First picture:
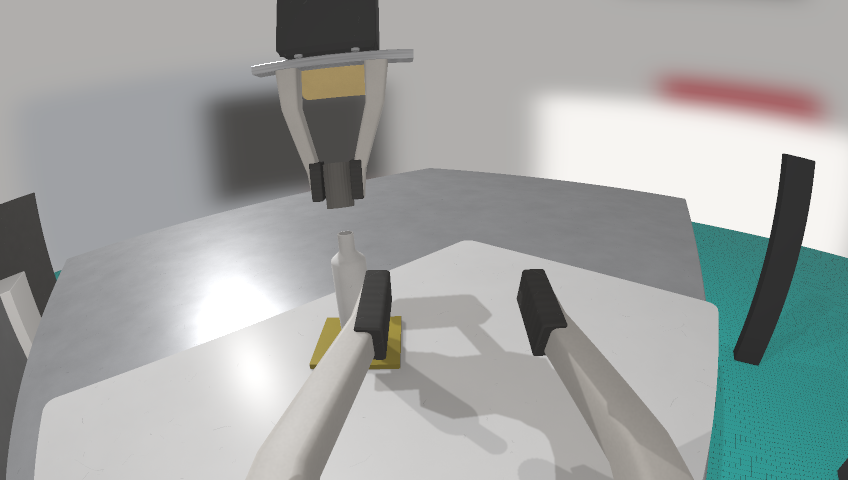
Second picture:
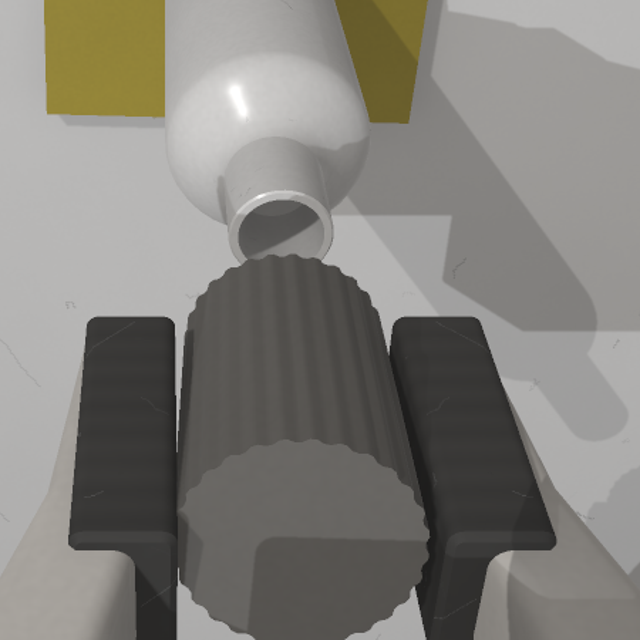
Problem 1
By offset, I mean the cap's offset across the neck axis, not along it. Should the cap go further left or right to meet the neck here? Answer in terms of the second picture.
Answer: right
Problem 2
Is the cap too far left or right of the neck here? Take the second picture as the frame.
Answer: left
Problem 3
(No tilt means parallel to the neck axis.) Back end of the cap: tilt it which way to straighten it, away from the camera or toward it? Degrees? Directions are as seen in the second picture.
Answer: Away from the camera, 9°
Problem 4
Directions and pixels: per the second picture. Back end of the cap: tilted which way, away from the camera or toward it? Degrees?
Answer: Toward the camera, 9°
